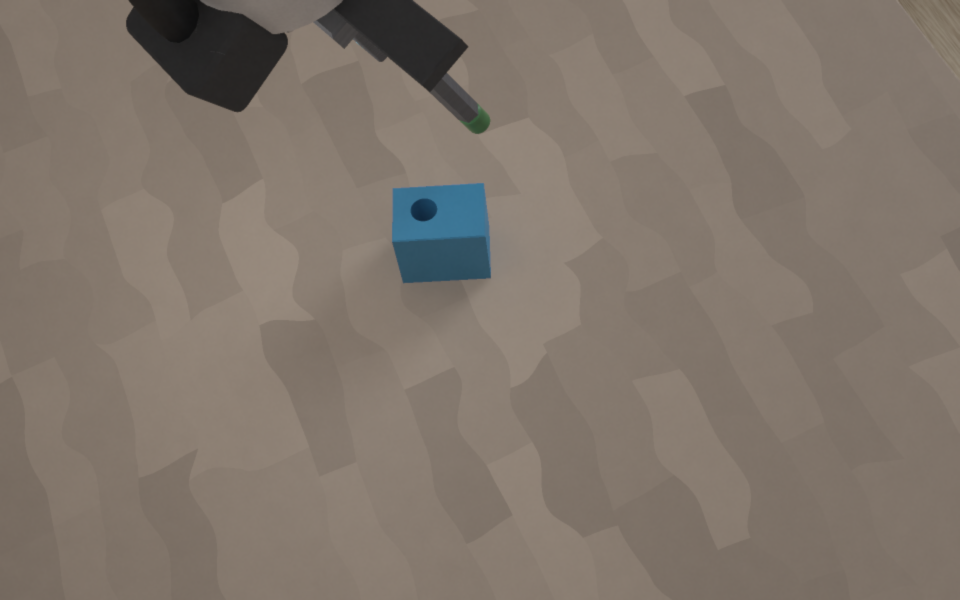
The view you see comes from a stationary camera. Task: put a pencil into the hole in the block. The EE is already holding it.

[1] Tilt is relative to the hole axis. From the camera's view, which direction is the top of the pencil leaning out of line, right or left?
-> Left
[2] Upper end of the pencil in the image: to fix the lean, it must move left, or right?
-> right
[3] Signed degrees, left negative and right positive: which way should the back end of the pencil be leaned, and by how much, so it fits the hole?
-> +20°
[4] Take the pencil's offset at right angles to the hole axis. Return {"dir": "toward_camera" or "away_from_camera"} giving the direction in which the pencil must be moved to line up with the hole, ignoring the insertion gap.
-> {"dir": "toward_camera"}
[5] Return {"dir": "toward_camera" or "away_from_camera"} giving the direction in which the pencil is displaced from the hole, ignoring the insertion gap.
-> {"dir": "away_from_camera"}
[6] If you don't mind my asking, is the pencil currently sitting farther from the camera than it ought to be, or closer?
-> farther
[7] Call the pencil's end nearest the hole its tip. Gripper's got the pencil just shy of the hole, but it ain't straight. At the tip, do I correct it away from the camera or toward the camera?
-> Toward
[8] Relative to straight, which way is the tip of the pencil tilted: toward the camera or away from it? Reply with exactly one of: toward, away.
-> away
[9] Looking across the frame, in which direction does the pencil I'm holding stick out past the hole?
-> To the right.
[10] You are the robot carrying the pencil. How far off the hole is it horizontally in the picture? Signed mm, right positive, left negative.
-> +28 mm
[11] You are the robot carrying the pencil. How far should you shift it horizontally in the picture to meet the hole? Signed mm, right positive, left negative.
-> -28 mm
